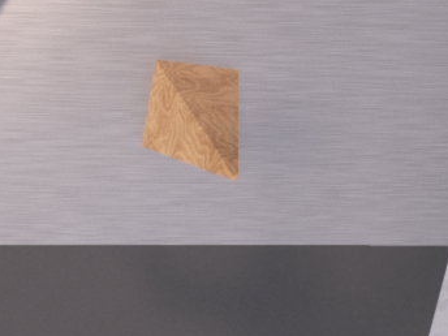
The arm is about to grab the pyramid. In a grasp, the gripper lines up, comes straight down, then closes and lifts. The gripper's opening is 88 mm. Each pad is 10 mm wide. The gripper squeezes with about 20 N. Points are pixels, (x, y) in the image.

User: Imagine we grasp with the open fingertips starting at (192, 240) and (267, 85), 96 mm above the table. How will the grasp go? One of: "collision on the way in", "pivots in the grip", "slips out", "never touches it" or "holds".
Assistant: holds
